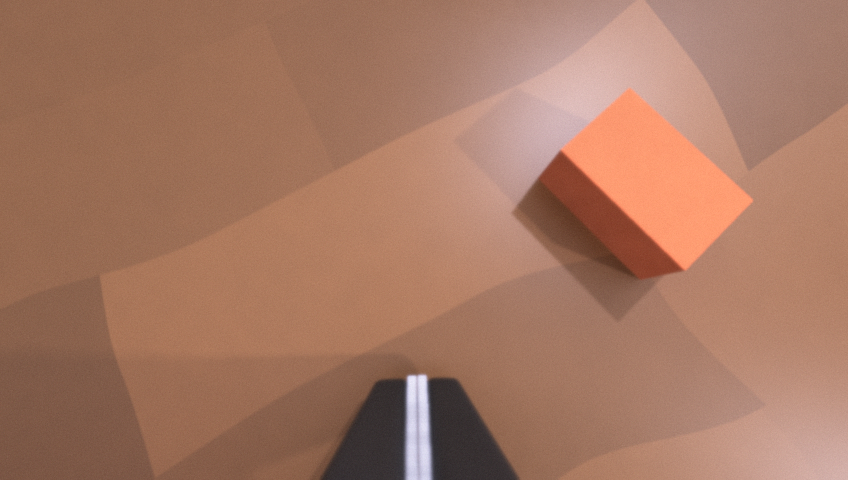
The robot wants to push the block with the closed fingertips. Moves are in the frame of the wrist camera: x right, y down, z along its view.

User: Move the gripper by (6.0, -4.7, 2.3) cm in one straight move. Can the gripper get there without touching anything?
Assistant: No
